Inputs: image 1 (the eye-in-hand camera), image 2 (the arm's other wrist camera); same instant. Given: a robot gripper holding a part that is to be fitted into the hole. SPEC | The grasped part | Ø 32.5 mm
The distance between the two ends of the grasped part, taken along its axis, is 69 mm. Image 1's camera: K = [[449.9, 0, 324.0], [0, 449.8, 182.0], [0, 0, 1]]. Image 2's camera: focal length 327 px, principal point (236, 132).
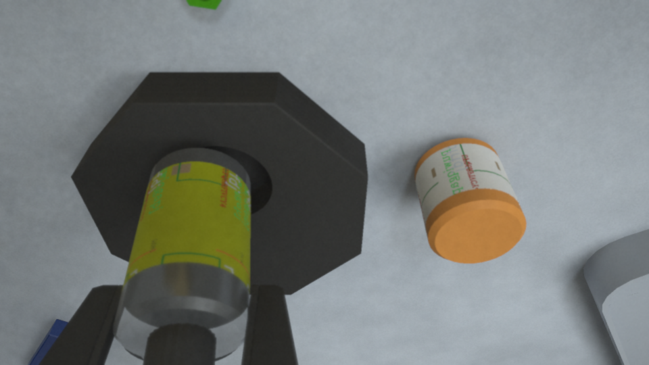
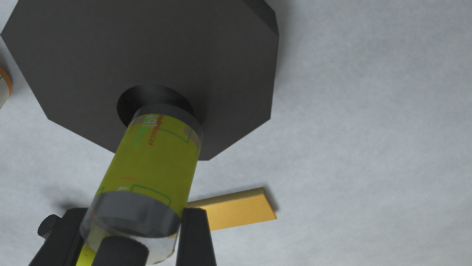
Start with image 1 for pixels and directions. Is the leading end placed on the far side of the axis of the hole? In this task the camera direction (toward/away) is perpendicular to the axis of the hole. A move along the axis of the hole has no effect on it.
No
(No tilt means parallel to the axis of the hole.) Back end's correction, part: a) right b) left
b
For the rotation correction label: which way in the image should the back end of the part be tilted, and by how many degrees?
Left, 6°
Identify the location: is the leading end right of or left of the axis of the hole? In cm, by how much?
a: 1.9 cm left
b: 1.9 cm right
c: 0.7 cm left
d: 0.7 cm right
c
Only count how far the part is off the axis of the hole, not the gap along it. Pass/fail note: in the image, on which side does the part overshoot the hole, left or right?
Left
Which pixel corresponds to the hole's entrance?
(222, 184)
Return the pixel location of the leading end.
(201, 181)
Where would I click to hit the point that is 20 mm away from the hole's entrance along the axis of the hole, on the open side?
(212, 228)
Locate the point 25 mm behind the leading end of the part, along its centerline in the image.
(194, 238)
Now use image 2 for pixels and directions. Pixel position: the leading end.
(169, 127)
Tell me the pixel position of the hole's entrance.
(156, 114)
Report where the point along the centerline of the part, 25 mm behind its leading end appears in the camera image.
(153, 171)
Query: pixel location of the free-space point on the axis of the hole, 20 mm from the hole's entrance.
(147, 147)
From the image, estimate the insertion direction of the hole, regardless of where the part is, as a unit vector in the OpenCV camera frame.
[0.00, -0.72, 0.70]
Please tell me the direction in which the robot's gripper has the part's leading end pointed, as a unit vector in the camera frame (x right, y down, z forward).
[0.11, -0.71, 0.69]
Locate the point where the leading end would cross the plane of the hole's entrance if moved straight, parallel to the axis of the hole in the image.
(170, 122)
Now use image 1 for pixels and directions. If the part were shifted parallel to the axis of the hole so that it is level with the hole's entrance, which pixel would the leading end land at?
(204, 174)
